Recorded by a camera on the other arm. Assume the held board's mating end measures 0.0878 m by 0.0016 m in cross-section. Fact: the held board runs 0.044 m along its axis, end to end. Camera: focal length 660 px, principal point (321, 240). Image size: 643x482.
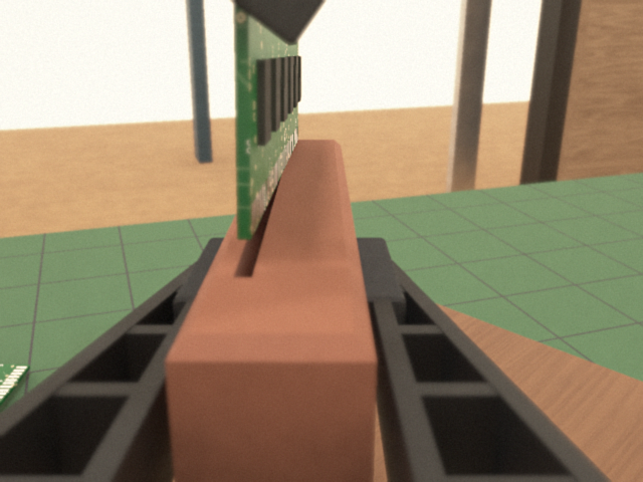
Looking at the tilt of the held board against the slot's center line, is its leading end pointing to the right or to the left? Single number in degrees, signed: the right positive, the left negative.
-1.2
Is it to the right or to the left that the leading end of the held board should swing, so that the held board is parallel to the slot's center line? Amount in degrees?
right, 1.2°
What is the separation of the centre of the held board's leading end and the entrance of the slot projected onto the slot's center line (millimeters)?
1.2 mm
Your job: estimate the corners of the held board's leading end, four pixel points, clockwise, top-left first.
(290, 142), (297, 142), (253, 235), (239, 235)
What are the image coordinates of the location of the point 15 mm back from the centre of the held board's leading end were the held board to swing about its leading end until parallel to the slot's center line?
(276, 86)
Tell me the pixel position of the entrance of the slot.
(272, 186)
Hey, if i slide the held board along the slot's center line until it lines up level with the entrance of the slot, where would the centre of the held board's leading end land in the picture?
(278, 179)
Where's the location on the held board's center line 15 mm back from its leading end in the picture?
(278, 86)
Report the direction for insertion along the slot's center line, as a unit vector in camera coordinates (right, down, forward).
[0.00, 0.95, 0.30]
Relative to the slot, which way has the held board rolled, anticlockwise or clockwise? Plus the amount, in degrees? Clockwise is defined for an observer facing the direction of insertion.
clockwise, 1.5°
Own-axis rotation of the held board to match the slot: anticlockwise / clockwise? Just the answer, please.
anticlockwise
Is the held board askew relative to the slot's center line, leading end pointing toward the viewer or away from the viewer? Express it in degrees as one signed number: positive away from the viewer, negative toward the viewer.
-1.3
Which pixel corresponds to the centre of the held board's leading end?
(278, 172)
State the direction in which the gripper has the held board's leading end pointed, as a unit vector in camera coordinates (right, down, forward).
[-0.02, 0.96, 0.28]
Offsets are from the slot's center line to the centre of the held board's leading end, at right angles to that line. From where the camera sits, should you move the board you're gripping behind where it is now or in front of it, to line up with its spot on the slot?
In front
